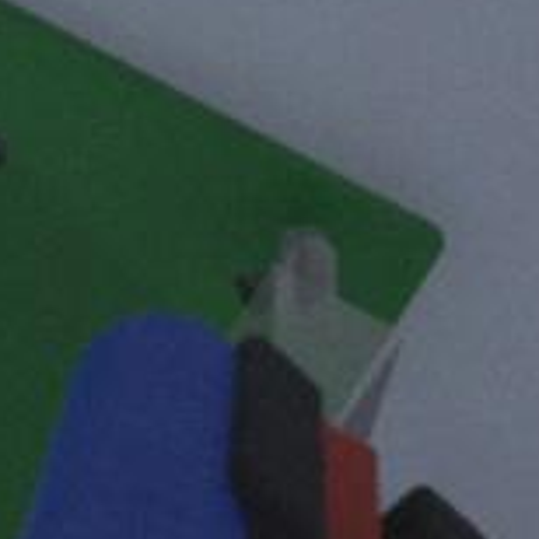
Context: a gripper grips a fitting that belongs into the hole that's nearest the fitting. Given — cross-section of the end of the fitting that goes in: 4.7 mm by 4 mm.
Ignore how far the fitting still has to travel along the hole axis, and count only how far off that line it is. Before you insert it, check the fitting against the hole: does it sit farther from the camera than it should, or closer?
Closer

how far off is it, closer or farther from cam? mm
closer, 7.3 mm

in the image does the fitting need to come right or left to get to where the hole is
left

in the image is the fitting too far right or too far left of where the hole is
too far right

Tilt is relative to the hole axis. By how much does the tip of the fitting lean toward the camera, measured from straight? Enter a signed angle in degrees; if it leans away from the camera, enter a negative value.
2°
